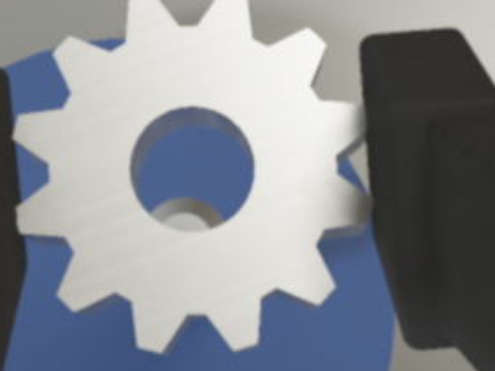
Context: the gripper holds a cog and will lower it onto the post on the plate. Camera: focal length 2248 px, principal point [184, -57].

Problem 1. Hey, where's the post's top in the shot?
[184, 241]
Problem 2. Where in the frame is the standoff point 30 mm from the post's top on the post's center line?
[175, 221]
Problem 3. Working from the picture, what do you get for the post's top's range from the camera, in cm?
26.5 cm
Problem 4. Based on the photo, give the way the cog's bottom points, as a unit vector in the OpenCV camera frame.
[0.03, 0.20, 0.98]
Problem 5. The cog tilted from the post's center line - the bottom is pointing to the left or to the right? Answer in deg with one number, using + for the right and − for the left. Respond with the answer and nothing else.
0
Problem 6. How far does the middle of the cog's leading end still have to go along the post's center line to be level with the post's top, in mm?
Unclear when looking along the axis: probably 39 to 66 mm. A side view would settle it.
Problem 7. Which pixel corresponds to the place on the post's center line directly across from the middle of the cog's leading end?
[165, 196]
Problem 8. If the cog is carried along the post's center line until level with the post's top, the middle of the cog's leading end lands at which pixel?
[208, 232]
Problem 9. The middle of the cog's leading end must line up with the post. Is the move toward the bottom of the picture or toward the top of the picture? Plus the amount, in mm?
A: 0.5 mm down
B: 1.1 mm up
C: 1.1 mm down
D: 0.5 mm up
C
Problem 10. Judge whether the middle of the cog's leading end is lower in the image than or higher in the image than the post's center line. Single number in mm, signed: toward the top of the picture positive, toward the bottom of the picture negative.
1.1
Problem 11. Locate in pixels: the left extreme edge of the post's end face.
[155, 241]
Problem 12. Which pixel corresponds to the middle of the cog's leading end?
[196, 184]
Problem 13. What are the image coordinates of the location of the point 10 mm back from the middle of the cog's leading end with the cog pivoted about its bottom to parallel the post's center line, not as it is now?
[193, 173]
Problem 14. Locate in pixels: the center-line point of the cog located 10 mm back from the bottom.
[193, 173]
